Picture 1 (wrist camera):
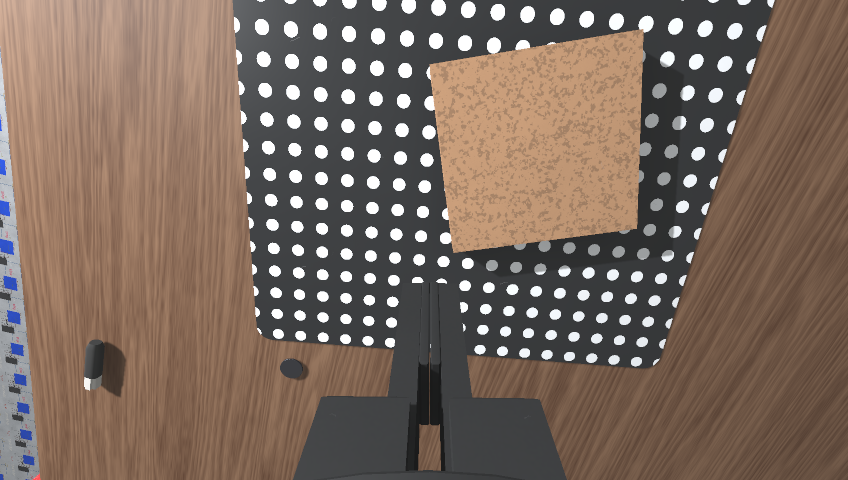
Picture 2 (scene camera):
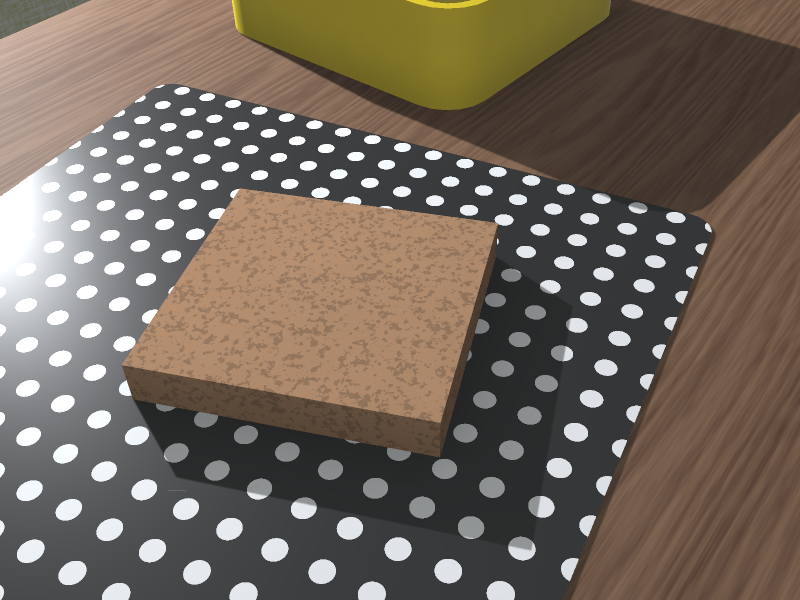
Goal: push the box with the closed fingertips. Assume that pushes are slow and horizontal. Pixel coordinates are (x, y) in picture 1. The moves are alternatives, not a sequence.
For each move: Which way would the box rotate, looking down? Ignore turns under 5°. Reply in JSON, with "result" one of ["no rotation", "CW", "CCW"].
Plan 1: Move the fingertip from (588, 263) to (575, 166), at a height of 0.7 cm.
{"result": "CCW"}
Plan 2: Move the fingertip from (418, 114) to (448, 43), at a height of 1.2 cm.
{"result": "CW"}
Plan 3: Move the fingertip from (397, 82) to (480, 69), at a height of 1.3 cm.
{"result": "CW"}
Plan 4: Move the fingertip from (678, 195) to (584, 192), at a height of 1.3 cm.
{"result": "CW"}
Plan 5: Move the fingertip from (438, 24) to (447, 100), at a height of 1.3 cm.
{"result": "CCW"}
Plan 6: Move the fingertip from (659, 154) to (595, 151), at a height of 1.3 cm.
{"result": "no rotation"}
